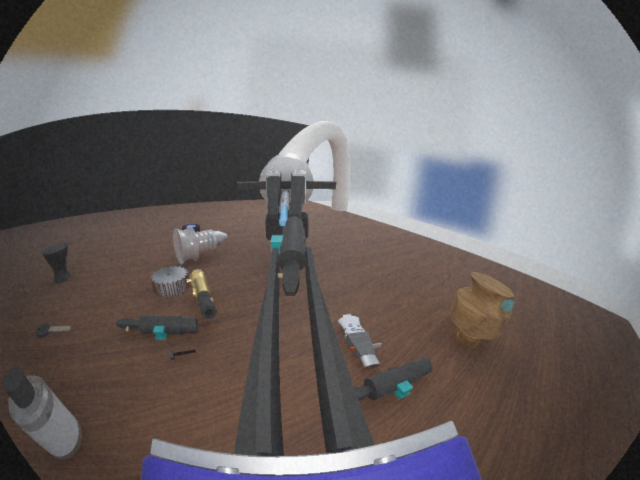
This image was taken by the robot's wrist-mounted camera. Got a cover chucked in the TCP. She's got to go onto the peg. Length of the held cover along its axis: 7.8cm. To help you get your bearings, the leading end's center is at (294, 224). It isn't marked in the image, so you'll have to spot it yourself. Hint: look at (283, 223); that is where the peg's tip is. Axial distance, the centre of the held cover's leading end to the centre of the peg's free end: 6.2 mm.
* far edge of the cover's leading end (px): (293, 232)
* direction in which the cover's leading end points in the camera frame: [-0.09, -0.48, 0.87]

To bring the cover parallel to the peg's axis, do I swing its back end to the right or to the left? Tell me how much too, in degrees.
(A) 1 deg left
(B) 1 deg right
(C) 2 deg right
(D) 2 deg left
C

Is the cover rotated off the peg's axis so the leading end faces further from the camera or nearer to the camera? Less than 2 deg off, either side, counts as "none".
none
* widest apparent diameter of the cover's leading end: 18 px
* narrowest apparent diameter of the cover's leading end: 16 px
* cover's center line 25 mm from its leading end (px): (293, 240)
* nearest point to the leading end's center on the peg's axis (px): (283, 226)
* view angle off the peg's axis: 23 deg
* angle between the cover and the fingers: 4 deg

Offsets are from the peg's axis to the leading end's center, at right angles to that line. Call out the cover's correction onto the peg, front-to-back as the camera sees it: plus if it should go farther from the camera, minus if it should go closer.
+2.0 mm

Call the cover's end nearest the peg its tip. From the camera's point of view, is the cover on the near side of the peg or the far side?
The near side.
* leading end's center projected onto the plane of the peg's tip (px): (294, 221)
